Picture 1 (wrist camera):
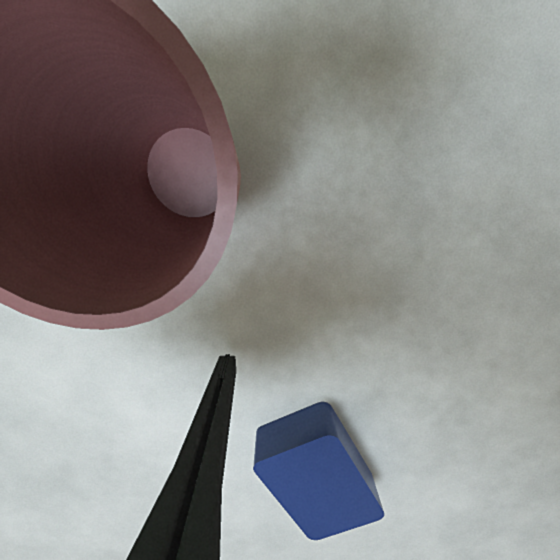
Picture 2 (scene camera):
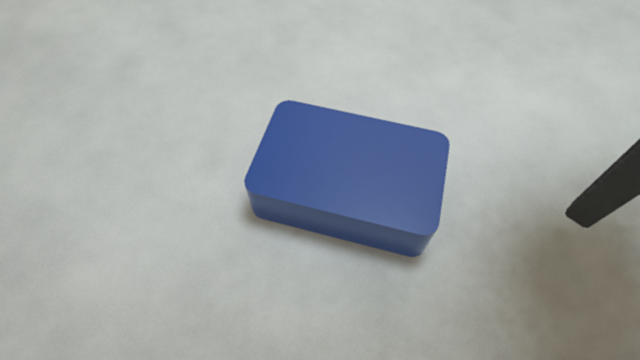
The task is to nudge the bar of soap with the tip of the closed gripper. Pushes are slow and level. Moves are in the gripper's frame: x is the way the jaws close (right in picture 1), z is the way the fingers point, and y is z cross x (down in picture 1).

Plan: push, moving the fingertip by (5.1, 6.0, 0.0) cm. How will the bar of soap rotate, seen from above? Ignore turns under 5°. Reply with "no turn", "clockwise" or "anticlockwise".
clockwise
